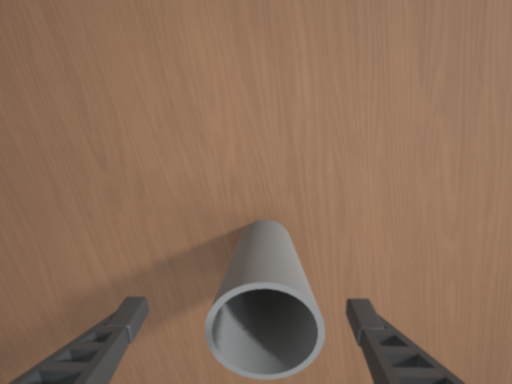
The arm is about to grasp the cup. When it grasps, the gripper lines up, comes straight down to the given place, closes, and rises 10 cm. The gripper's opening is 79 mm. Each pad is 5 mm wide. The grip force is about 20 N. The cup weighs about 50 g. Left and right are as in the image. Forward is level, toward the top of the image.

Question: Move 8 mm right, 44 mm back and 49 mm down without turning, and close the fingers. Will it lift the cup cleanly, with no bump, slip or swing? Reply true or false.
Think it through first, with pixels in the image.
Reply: Open fingertips: [200, 312] and [330, 313]
Their height above the table: 68 mm
Way in: clear.
The fingers overlap it by 29 mm from their tips.
Width at the pads: 55 mm
Once gripped, the pads press on it about 10° from head-on.
Weight: about 50 g
Center of mass: [264, 276], 12 mm horizontally from the middle of where it's gripped
The pads can hold that.
Answer: true
